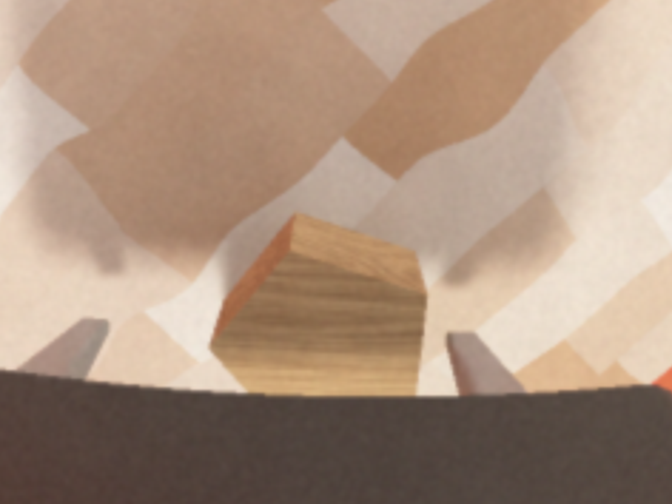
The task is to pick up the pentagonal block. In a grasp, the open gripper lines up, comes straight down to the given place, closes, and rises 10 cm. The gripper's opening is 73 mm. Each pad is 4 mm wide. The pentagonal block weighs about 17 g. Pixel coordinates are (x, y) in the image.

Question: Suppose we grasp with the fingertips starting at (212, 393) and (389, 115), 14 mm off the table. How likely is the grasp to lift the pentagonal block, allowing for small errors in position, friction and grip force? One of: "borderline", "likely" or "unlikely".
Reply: borderline
